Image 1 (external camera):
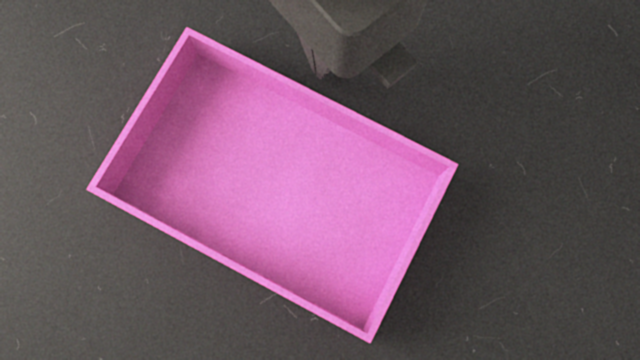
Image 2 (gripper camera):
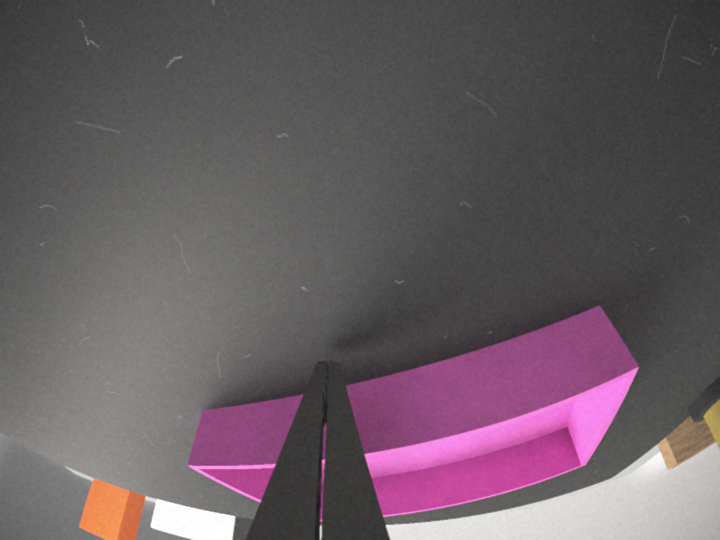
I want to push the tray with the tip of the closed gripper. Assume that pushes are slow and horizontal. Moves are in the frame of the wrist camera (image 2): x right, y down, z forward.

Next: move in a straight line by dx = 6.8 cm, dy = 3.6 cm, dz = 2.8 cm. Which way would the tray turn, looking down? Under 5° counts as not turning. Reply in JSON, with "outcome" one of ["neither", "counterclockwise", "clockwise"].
{"outcome": "clockwise"}

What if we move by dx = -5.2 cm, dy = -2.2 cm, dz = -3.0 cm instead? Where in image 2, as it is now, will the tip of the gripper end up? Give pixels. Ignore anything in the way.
(162, 315)

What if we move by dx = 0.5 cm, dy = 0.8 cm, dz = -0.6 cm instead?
(339, 389)
